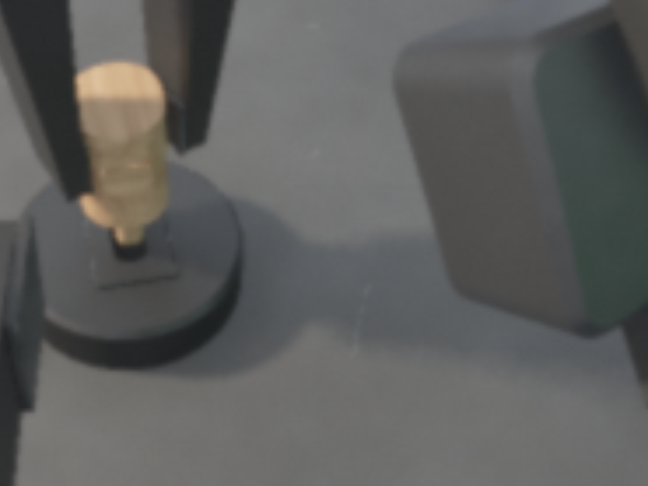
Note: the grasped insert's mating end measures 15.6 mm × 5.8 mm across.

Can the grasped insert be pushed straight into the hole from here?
Yes. It's lined up and straight, so push it straight in.

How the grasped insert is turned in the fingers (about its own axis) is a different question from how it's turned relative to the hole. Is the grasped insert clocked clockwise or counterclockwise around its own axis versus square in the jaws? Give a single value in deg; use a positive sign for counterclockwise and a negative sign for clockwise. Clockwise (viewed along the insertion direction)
-19.1
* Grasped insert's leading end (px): (126, 218)
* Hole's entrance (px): (127, 232)
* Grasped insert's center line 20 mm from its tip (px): (121, 158)
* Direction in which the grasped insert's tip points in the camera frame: [0.05, 0.59, 0.81]
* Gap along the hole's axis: 4.6 mm
